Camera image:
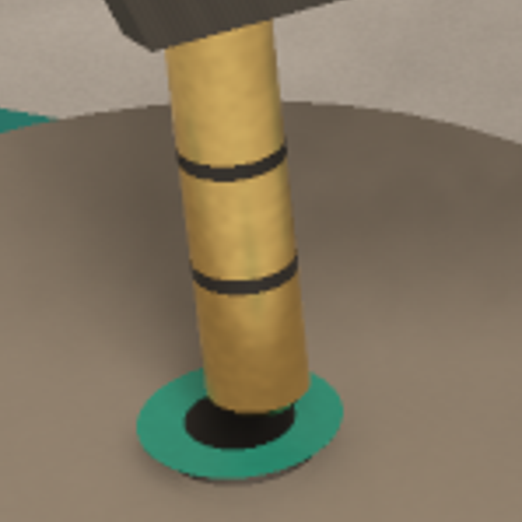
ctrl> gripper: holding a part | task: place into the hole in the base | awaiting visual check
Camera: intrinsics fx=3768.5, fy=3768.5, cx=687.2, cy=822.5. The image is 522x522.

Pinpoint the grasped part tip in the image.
[259, 398]
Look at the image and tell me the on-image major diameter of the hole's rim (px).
112
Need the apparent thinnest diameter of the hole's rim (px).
62
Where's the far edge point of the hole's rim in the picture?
[236, 387]
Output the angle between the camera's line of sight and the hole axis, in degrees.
56
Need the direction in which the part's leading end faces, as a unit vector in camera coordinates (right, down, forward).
[0.03, 0.79, 0.61]
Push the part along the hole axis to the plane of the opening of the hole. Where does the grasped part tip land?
[263, 429]
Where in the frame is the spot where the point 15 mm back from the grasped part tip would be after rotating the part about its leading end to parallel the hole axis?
[233, 184]
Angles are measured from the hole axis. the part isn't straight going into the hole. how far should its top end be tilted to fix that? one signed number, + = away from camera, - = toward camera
-2°
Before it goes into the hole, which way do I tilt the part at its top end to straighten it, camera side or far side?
Camera side
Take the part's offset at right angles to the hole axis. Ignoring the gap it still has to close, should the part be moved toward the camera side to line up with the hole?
No
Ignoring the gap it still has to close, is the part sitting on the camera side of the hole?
Yes
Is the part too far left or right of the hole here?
right
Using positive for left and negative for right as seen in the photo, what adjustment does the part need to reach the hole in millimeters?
+1.4 mm
